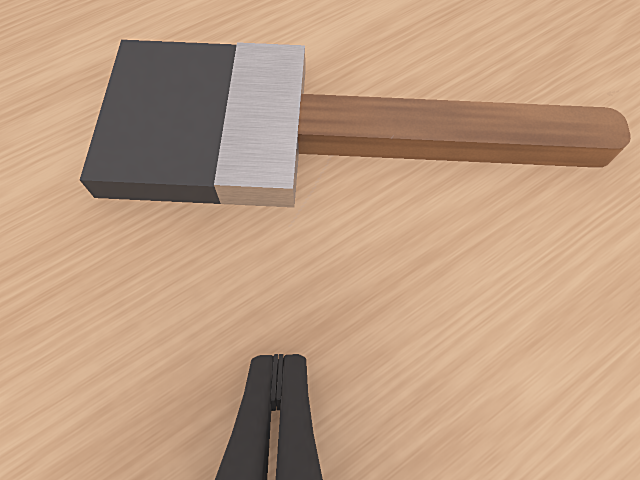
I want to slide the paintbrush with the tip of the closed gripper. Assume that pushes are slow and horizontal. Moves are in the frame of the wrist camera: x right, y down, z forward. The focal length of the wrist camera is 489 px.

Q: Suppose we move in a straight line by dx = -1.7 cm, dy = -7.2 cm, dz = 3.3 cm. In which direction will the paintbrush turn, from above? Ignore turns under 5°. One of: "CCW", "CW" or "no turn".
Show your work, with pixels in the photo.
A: The push goes from (279, 359) to (240, 138).
In the photo, it goes mostly up.
The center of mass is at (293, 123).
The push's line passes left of the center of mass.
Pushing up, left of the center of mass, turns it clockwise.
Answer: CW
